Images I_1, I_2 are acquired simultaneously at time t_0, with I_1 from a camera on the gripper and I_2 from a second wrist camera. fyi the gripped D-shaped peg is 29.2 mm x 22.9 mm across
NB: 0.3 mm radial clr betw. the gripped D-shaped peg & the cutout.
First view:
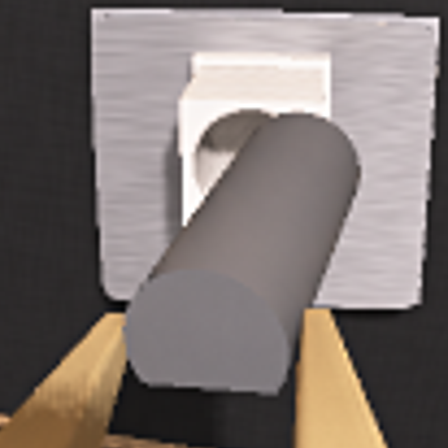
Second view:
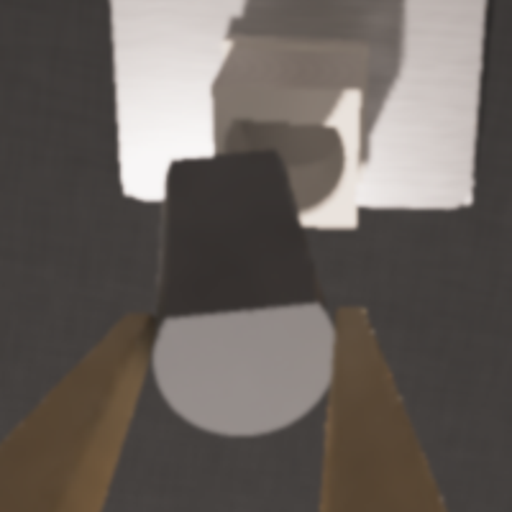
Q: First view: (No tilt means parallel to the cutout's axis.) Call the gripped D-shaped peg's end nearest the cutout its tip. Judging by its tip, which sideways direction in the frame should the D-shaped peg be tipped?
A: Left
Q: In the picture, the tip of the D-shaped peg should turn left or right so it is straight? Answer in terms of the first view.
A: left
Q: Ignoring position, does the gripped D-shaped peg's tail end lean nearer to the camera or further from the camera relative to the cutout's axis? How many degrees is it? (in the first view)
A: 3° further
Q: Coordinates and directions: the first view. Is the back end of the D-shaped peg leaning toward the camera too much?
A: No
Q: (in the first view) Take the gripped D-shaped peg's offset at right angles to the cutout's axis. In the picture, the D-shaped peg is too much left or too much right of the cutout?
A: Too much right
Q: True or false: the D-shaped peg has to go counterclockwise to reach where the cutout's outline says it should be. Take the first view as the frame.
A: False.
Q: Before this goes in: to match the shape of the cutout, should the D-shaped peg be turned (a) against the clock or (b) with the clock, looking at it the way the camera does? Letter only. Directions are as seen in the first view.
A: b
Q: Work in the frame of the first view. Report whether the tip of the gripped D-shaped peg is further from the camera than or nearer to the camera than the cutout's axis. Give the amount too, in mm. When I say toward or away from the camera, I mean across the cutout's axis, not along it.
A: 5.7 mm nearer
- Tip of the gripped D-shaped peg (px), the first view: (300, 169)
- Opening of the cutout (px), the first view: (250, 168)
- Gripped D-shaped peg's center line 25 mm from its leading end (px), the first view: (278, 209)
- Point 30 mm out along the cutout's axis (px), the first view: (240, 213)
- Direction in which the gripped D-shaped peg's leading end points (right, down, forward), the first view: [0.13, -0.41, 0.90]
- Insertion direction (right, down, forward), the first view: [-0.04, -0.40, 0.92]
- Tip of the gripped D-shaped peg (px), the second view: (226, 187)
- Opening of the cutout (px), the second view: (285, 158)
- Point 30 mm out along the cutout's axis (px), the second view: (274, 204)
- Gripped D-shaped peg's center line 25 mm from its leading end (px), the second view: (231, 226)
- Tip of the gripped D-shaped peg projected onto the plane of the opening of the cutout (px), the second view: (232, 171)
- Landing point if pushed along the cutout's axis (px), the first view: (301, 155)
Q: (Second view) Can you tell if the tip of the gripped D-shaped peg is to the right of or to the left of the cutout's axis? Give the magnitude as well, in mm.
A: 11.3 mm left
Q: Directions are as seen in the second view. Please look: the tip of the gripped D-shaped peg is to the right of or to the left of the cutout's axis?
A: Left
